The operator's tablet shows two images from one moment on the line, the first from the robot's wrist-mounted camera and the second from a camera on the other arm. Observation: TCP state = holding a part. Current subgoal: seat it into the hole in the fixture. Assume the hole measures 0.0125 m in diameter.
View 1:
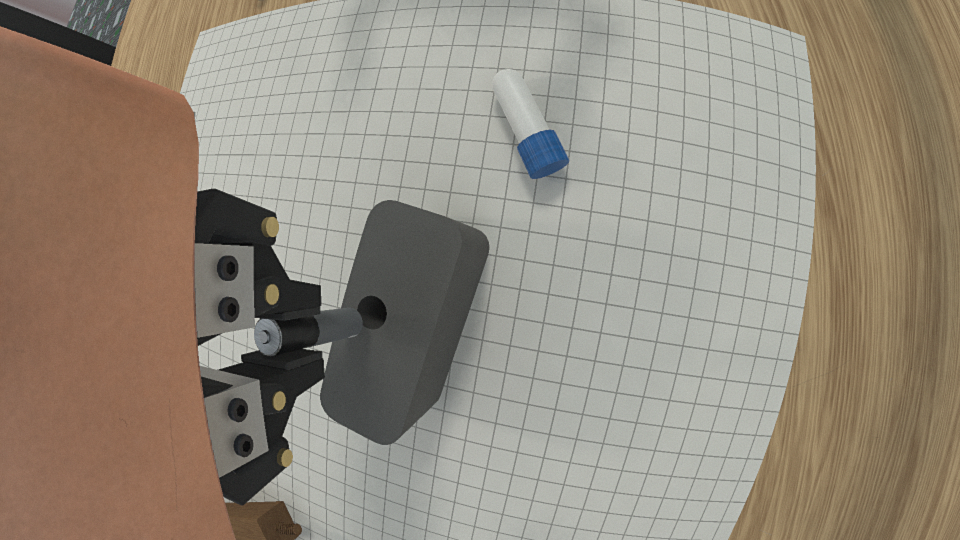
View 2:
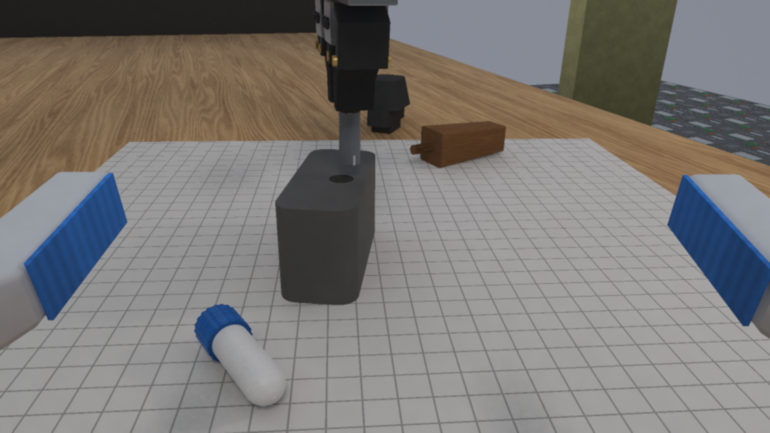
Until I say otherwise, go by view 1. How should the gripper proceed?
Shift the part 1.6 mm toward the top of the picture and 5.5 mm to the near side. Then slide it straight in.

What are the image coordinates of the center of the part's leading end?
(350, 322)

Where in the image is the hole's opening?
(371, 312)

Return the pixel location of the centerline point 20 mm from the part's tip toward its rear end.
(318, 327)

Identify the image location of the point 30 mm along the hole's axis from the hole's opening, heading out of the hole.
(325, 323)

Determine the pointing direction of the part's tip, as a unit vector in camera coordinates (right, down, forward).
[0.23, 0.04, 0.97]

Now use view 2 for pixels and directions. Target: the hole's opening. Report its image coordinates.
(341, 178)

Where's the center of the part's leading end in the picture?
(349, 162)

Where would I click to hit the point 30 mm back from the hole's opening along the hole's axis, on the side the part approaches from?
(340, 119)

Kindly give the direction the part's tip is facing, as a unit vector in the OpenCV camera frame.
[-0.02, 0.90, 0.43]

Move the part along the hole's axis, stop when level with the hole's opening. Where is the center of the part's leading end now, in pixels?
(349, 176)

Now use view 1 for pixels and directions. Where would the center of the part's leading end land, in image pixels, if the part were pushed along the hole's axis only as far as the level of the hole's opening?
(360, 319)
